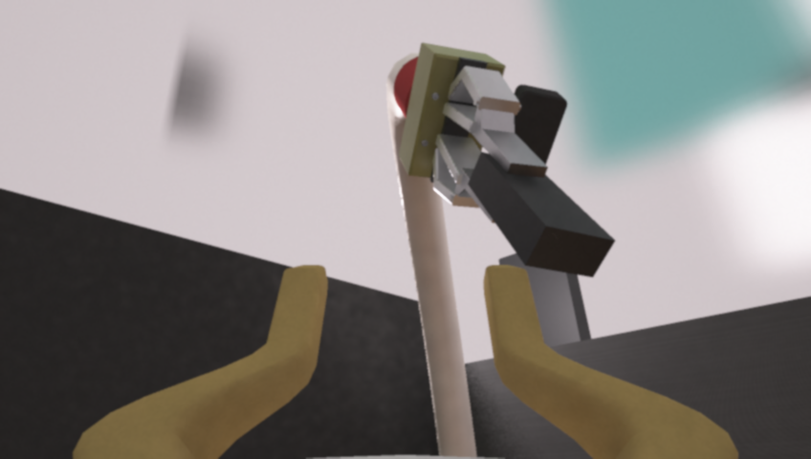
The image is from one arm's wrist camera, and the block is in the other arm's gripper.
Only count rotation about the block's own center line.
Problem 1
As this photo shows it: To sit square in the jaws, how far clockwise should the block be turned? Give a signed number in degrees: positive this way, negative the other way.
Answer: -7

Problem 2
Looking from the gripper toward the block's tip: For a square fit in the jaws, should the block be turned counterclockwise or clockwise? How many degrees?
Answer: clockwise, 7 degrees

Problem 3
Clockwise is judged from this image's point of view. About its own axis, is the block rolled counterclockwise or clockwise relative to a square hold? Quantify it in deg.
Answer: clockwise, 7 degrees

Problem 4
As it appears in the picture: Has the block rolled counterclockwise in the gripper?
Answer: no
